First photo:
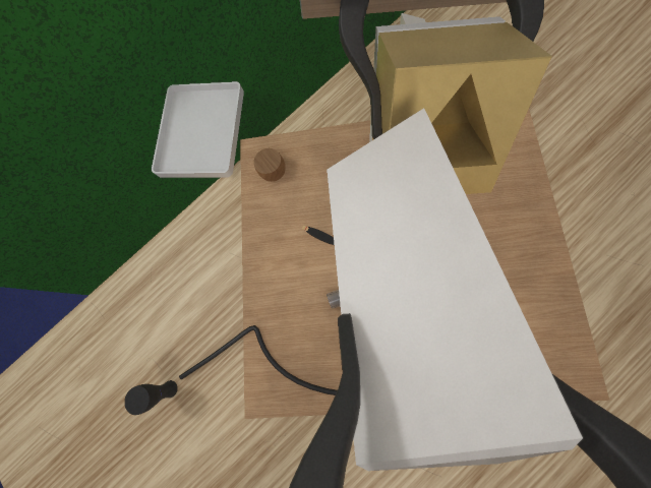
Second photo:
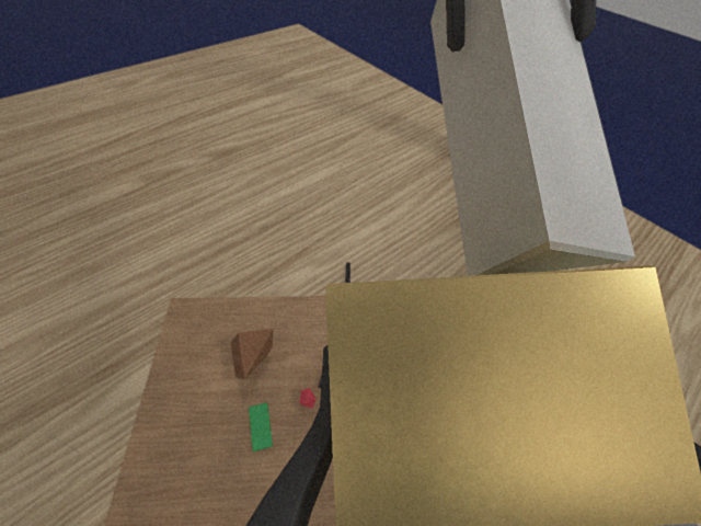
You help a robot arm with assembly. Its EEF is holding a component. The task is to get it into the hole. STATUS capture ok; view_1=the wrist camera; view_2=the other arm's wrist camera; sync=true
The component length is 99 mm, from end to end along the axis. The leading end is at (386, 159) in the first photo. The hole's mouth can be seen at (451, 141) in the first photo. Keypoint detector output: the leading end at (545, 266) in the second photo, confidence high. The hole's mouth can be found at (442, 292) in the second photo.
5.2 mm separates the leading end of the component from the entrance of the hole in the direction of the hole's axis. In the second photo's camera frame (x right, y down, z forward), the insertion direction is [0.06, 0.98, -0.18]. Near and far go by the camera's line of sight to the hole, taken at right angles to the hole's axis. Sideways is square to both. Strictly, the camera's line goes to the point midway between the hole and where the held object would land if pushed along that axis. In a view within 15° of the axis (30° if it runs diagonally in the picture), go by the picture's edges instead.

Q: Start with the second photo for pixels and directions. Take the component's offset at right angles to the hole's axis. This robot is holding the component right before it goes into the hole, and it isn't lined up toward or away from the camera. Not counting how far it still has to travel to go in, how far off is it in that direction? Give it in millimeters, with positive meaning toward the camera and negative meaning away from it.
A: -12.5 mm
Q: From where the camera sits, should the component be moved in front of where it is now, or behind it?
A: in front
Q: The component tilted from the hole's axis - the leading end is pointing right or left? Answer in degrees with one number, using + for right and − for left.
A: +1
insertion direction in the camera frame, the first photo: [-0.05, -0.76, 0.64]
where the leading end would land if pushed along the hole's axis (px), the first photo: (384, 152)
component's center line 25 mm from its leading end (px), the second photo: (527, 174)
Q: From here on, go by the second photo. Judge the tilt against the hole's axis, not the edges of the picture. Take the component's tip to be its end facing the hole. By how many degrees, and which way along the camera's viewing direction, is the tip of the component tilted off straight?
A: 2° toward the camera
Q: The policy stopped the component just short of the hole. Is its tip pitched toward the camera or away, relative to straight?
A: Its tip is pitched toward the camera.
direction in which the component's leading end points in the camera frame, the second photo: [0.07, 0.97, -0.22]
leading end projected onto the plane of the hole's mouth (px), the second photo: (549, 287)
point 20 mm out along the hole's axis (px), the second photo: (434, 212)
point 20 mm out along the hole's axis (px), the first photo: (469, 172)
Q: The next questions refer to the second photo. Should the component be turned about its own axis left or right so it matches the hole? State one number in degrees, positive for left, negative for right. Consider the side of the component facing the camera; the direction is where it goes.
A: -27
